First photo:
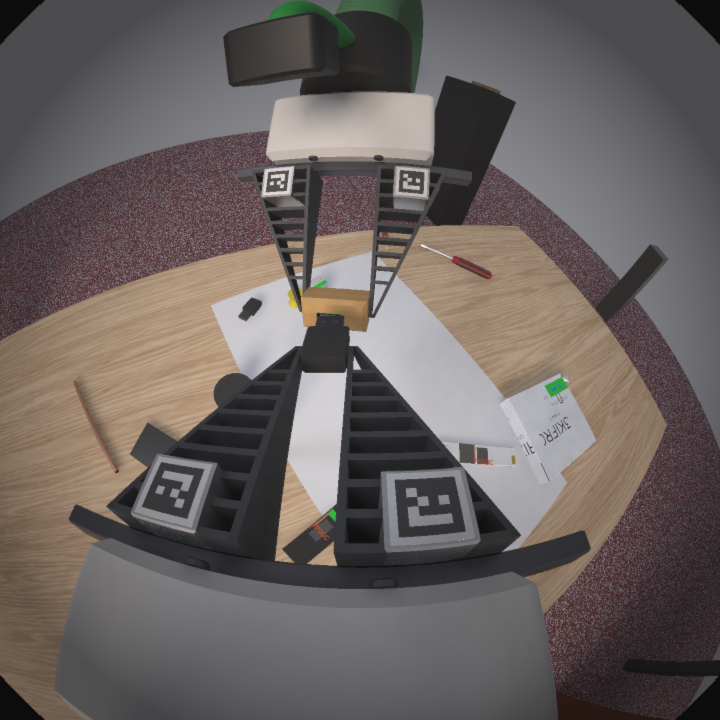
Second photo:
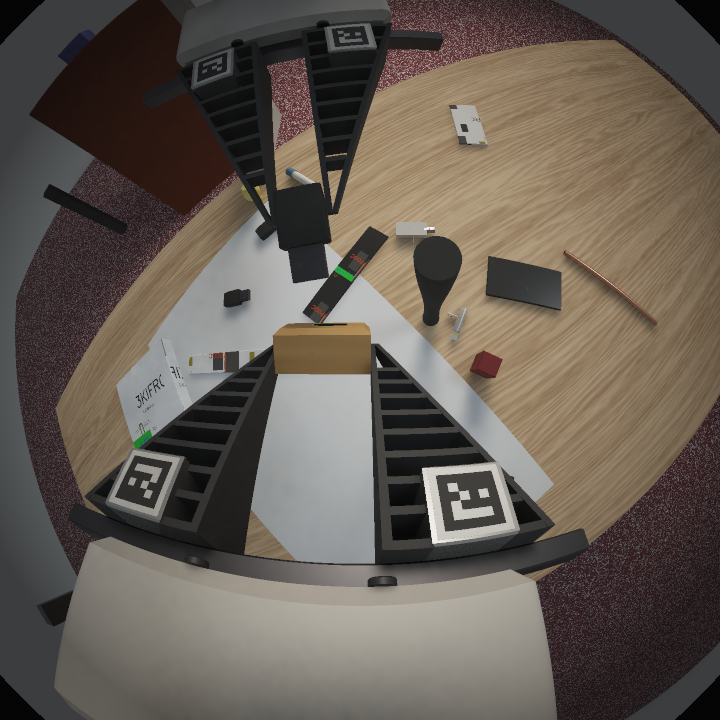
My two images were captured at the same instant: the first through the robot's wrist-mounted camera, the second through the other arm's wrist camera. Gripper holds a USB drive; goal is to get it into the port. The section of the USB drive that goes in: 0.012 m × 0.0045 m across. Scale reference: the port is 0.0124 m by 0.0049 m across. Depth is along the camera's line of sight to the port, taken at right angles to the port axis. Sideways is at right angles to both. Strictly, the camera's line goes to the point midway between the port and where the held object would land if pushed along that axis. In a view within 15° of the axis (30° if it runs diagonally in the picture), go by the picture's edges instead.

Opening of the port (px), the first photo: (328, 318)
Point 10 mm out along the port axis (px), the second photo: (329, 297)
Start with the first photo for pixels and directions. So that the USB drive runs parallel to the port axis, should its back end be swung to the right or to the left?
Left
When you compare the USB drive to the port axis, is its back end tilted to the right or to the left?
Right
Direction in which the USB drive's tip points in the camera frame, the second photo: [0.14, 0.96, 0.25]
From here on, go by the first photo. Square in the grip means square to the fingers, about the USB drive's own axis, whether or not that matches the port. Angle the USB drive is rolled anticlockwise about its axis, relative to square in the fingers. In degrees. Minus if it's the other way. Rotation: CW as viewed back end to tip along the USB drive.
0.0
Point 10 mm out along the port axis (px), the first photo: (324, 328)
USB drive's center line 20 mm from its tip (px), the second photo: (302, 223)
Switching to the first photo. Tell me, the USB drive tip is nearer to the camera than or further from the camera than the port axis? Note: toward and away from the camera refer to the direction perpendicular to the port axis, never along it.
Nearer
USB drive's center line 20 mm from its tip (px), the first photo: (326, 344)
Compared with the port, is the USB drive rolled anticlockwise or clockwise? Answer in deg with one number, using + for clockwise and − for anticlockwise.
-1.3
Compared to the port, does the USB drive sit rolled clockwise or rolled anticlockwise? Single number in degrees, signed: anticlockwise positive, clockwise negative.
1.3
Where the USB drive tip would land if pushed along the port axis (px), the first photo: (338, 304)
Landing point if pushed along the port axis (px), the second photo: (312, 328)
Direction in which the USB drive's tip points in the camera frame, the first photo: [0.00, -0.60, 0.80]
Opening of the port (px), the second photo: (329, 324)
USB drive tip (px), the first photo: (331, 319)
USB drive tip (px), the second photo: (311, 280)
